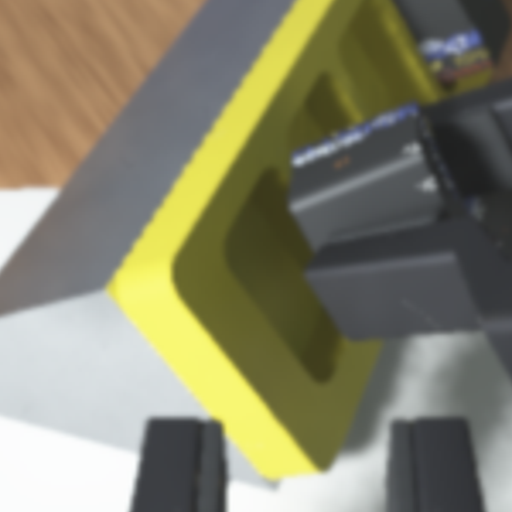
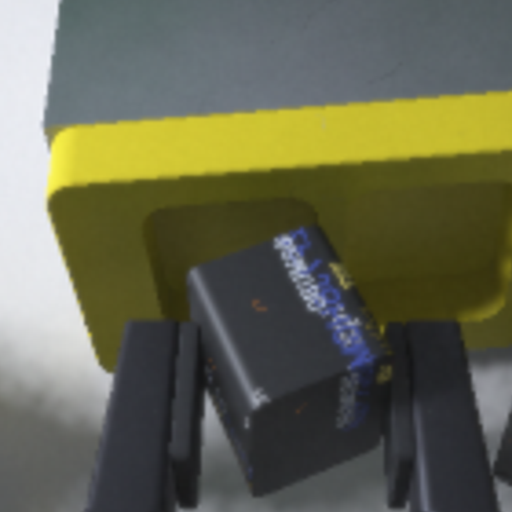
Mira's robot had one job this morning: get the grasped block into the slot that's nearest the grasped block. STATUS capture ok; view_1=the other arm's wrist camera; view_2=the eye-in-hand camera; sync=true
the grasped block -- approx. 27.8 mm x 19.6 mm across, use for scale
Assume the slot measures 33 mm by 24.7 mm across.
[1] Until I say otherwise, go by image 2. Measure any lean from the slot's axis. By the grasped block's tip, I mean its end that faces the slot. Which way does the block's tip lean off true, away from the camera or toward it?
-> Toward

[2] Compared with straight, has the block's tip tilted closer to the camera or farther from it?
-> Closer to the camera.

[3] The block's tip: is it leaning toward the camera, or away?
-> toward

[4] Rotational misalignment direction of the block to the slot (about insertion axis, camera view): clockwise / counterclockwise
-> clockwise

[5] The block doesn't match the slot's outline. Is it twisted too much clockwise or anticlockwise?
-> clockwise

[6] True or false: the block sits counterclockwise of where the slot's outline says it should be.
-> False.

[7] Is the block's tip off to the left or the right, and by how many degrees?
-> The left, 21°

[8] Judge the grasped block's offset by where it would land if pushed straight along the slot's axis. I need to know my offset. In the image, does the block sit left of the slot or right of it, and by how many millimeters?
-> Right of it, 2.6 mm

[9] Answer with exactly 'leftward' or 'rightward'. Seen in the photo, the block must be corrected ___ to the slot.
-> leftward

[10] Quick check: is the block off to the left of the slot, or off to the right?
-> It's off to the right.

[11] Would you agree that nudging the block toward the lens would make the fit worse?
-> Yes
